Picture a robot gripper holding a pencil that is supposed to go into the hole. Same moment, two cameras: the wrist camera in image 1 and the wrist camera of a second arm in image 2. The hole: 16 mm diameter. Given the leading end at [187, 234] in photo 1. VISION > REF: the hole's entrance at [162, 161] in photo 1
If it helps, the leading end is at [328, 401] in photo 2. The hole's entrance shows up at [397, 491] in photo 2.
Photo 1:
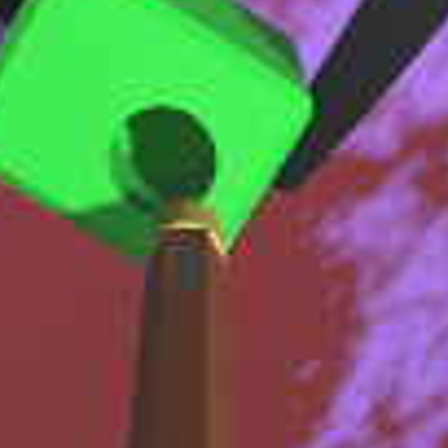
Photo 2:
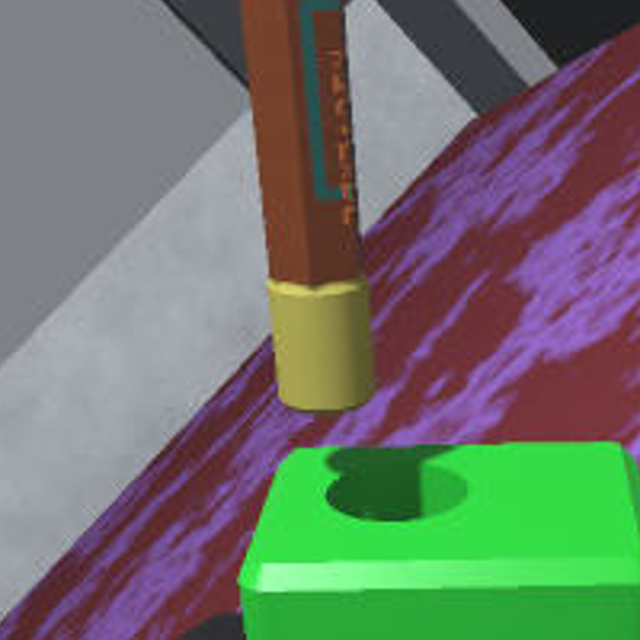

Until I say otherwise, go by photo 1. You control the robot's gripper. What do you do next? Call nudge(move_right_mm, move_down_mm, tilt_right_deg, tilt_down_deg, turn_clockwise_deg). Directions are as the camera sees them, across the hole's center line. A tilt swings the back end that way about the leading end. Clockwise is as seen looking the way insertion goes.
nudge(-3.4, -8.6, 0, 0, 0)
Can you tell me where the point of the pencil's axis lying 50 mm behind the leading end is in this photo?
[183, 342]
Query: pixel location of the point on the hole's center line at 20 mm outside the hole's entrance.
[159, 194]
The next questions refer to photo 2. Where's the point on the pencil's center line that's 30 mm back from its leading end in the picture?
[303, 119]
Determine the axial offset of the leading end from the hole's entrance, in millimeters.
8.7 mm
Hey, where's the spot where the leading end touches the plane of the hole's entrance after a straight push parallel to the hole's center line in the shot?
[335, 473]
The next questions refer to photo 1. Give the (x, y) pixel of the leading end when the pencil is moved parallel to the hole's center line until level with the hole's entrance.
[187, 219]
